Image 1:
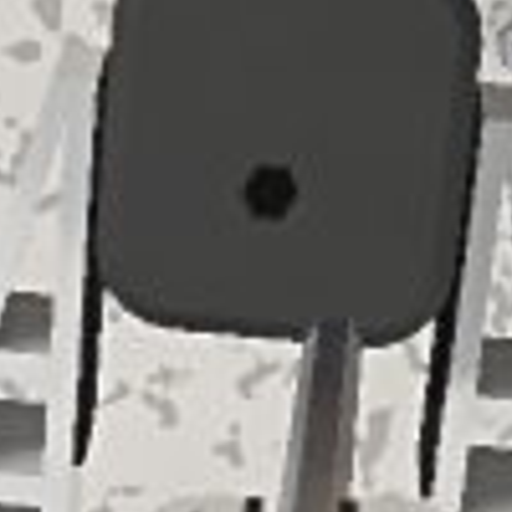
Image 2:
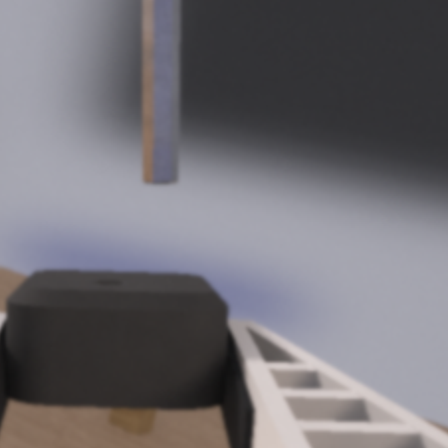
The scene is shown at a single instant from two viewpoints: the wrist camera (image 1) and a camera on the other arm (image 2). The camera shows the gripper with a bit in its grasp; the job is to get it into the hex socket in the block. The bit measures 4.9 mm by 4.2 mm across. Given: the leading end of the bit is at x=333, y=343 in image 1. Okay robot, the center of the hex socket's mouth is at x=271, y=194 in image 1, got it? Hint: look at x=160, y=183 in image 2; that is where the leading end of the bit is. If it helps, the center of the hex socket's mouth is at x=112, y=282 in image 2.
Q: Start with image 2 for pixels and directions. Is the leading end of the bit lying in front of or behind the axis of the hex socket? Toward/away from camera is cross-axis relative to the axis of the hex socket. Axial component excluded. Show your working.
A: Tip at x=160, y=183, hex socket at x=112, y=282
Gap along the axis ≈ 14.7 mm
Pushed straight in, it lands at x=156, y=290
Its miss has a component of 6.6 px toward the viewer
Scale that way ≈ 0.73 px/mm
Offset = 6.6 / 0.73 = 9.0 mm
So: in front

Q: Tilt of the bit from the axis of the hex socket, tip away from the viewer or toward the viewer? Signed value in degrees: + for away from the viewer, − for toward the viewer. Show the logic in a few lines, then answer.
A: Tip at x=160, y=183
20 mm back along its center line: x=161, y=29
If it were straight, that would be at x=166, y=30
The difference has a component of 1.4 px toward the viewer
At about 1.16 px/mm, that's 1.4 / 1.16 = 1.2 mm
Its rear end leans asin(1.2 / 20) = 3° that way, so its tip points away from the viewer
So: 3

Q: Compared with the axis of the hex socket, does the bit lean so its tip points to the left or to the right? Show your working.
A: Tip at x=160, y=183
20 mm back along its center line: x=161, y=29
If it were straight, that would be at x=166, y=30
The difference has a component of 4.8 px to the left
At about 7.56 px/mm, that's 4.8 / 7.56 = 0.6 mm
Its rear end leans asin(0.6 / 20) = 2° that way, so its tip points to the right
So: right

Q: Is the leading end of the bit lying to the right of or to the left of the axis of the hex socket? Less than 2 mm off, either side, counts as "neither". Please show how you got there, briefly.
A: Tip at x=160, y=183, hex socket at x=112, y=282
Gap along the axis ≈ 14.7 mm
Pushed straight in, it lands at x=156, y=290
Its miss has a component of 44.4 px to the right
Scale that way ≈ 6.97 px/mm
Offset = 44.4 / 6.97 = 6.4 mm
So: right

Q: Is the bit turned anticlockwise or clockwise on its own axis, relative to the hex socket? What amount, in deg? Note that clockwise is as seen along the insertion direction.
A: 3° anticlockwise
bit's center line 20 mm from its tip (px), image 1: x=324, y=420
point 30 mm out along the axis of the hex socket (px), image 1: x=264, y=264
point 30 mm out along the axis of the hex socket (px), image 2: x=118, y=73
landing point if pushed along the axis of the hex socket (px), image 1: x=332, y=304
